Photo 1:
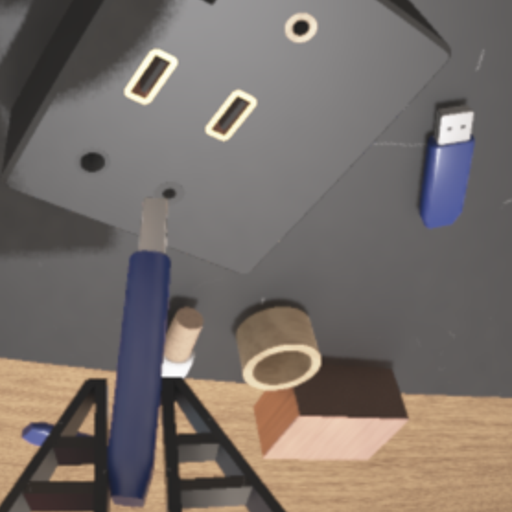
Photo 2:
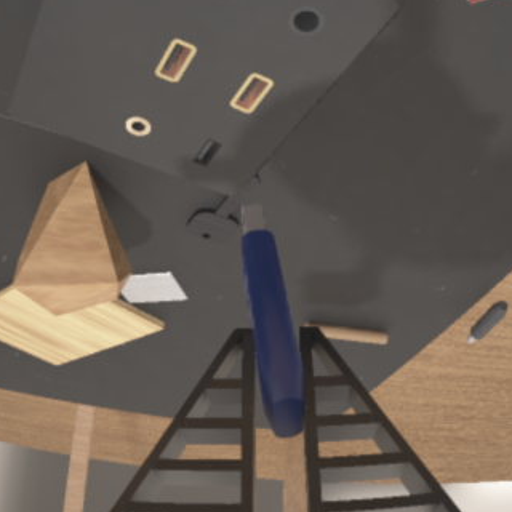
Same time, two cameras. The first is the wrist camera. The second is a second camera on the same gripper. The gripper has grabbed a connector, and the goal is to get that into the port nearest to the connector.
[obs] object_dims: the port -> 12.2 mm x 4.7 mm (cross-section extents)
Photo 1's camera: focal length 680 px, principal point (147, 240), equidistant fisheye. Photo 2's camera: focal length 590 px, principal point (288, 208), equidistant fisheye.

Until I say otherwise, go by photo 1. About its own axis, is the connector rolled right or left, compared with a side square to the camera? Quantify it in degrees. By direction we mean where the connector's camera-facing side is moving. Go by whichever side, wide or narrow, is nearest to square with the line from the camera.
Left, 2.6°
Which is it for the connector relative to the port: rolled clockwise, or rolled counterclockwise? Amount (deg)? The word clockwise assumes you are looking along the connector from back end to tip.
Counterclockwise, 31.1°
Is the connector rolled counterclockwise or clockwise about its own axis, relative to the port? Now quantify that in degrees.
Counterclockwise, 31.1°
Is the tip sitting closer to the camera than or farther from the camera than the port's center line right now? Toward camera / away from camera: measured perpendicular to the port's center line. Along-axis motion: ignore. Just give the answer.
Farther
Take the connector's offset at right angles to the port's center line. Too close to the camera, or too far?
Too far.
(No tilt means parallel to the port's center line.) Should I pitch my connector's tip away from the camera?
Yes.
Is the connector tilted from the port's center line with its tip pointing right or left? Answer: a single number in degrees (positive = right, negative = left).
11.0
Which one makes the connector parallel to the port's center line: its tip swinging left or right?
Left
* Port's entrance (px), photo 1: (150, 77)
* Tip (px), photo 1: (156, 214)
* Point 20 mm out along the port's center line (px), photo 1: (157, 124)
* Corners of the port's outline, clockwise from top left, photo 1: (155, 53), (172, 61), (145, 99), (129, 92)
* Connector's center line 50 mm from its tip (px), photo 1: (129, 486)
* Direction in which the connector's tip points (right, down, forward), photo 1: [0.09, -0.87, 0.49]
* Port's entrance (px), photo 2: (251, 93)
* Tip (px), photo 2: (252, 225)
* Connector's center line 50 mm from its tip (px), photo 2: (285, 406)
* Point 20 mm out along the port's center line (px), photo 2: (247, 144)
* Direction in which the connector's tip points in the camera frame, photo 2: [-0.15, -0.59, 0.79]
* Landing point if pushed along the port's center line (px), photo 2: (260, 89)
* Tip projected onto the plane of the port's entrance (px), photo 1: (139, 82)
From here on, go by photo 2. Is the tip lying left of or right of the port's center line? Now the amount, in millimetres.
Right, 2.5 mm
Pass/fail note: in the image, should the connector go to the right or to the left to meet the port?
To the left
